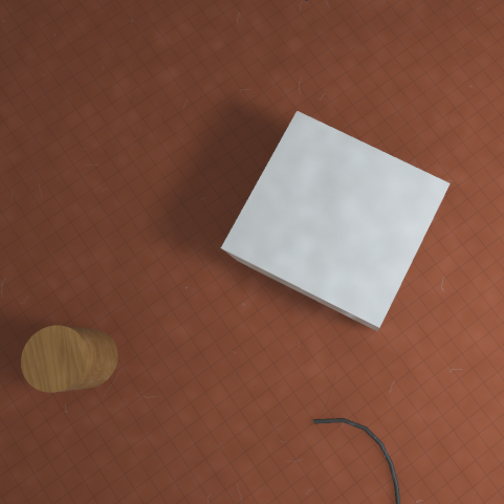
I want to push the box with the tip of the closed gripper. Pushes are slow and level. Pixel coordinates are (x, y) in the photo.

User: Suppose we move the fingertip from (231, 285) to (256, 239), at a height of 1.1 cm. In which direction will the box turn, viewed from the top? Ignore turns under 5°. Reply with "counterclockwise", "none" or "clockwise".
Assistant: clockwise
